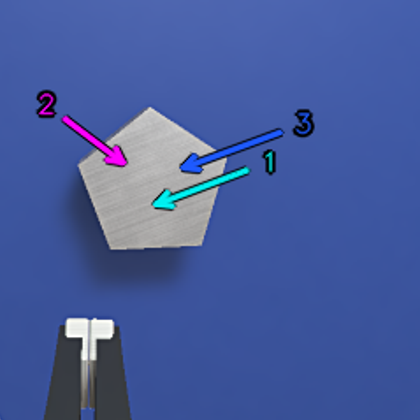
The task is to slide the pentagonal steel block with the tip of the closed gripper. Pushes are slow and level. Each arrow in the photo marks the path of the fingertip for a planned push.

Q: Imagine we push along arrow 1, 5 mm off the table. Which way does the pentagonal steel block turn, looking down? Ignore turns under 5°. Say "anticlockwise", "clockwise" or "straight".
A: clockwise
